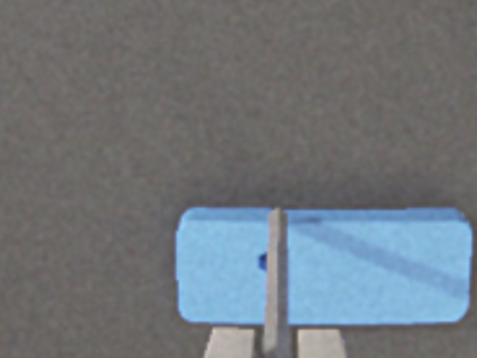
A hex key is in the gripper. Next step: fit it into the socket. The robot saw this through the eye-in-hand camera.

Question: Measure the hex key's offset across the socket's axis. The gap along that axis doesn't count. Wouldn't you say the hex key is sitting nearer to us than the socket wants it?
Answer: Yes

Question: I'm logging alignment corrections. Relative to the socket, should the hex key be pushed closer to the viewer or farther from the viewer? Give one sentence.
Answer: It should be pushed farther from the viewer.

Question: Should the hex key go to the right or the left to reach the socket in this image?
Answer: The left

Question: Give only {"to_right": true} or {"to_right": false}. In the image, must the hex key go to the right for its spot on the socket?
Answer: {"to_right": false}
